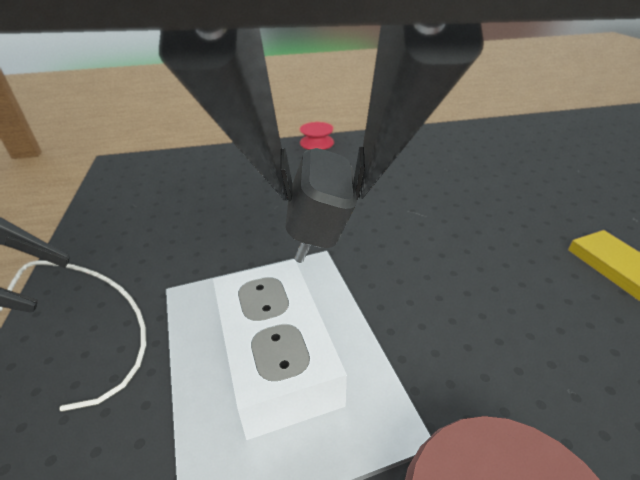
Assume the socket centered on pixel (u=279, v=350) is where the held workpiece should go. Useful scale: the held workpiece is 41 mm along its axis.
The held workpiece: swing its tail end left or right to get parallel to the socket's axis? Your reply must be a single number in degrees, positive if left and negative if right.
+20

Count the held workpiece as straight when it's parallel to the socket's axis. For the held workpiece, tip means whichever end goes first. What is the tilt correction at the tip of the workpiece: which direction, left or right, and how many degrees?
Right, 20°

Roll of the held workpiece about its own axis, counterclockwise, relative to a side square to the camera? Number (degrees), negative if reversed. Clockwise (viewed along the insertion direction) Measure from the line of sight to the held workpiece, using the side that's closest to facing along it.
+13

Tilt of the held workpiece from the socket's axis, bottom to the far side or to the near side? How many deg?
far side, 5 degrees

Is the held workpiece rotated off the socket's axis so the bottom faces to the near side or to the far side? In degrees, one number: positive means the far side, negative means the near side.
+5

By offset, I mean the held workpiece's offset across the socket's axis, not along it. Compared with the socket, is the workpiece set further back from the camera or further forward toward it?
Further back

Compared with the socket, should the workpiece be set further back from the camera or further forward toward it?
Further forward

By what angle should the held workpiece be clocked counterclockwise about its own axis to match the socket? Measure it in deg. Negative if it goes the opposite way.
+19

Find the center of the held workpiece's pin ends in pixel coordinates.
(299, 245)

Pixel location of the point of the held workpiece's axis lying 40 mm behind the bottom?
(330, 173)

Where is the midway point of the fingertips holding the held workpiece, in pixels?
(323, 191)

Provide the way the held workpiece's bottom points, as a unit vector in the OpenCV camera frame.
[-0.33, 0.71, 0.62]

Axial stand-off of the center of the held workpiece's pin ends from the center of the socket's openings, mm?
71 mm

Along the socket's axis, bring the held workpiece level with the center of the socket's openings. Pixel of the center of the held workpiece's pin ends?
(306, 343)
